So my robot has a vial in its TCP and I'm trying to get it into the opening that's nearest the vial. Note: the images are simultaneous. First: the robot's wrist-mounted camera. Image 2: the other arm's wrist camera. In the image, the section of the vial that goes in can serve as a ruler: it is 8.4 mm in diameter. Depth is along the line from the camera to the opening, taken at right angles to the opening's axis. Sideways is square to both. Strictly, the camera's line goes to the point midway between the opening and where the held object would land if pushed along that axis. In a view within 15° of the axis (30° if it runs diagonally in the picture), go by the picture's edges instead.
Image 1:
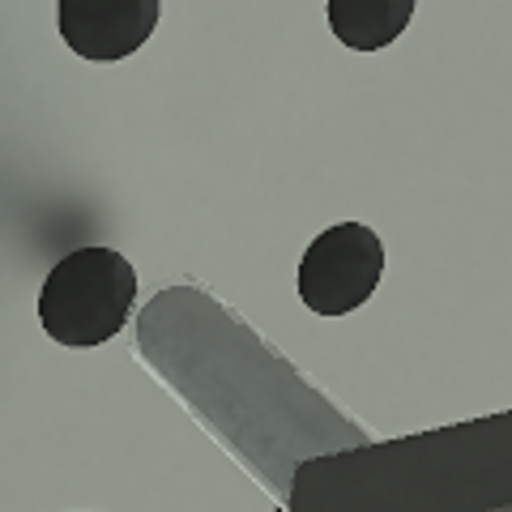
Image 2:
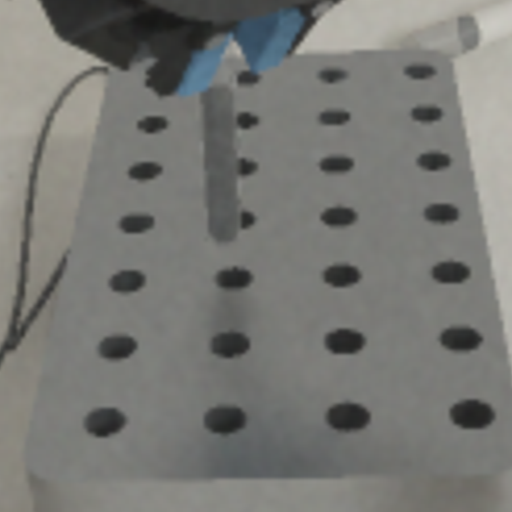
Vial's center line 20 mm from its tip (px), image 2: (220, 162)
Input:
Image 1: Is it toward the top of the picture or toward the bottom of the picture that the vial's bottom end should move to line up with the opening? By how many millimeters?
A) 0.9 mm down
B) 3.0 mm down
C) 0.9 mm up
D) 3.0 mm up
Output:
B
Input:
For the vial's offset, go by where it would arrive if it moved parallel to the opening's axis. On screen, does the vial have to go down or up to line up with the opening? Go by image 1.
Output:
Down
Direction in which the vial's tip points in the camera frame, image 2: [0.05, 0.71, 0.70]
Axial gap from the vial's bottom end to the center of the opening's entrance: 9.6 mm
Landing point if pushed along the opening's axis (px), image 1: (118, 276)
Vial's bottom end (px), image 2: (224, 237)
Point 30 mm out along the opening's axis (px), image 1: (259, 451)
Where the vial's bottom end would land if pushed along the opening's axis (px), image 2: (226, 272)
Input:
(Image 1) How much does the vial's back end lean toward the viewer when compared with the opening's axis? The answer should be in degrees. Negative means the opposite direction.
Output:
0
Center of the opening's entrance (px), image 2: (233, 278)
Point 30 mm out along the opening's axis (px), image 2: (226, 165)
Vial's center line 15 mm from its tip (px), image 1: (252, 398)
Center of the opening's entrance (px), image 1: (88, 298)
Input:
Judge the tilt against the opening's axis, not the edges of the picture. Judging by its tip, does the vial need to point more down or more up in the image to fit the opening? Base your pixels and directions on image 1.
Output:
down
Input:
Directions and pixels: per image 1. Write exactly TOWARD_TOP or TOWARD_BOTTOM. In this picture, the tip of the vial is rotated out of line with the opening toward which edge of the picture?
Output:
TOWARD_TOP
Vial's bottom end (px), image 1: (168, 318)
